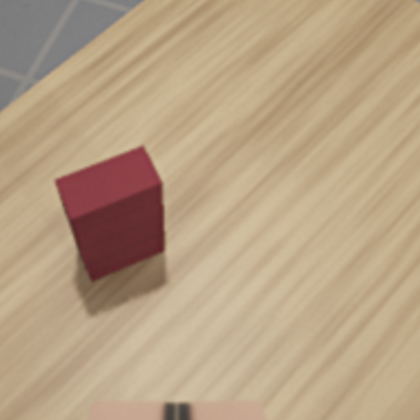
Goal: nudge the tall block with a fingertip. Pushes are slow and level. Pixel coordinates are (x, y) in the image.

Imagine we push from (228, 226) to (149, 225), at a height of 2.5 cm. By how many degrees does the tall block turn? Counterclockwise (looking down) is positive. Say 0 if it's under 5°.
0
